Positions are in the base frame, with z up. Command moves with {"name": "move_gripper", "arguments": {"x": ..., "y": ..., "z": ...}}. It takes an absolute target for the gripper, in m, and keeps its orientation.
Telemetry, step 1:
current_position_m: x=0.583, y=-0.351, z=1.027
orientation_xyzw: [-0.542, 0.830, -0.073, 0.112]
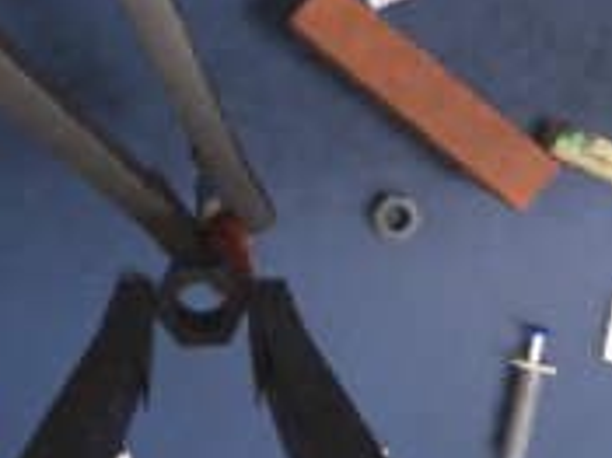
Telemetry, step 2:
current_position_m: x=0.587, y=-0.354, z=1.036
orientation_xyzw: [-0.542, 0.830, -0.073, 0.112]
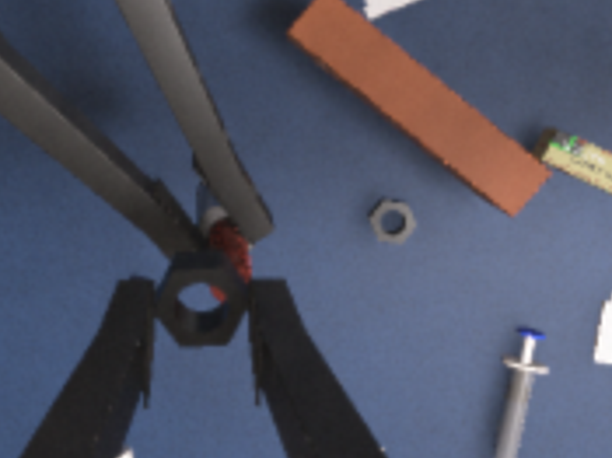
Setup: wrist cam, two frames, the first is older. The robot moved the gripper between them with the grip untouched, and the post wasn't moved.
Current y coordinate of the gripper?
-0.354 m
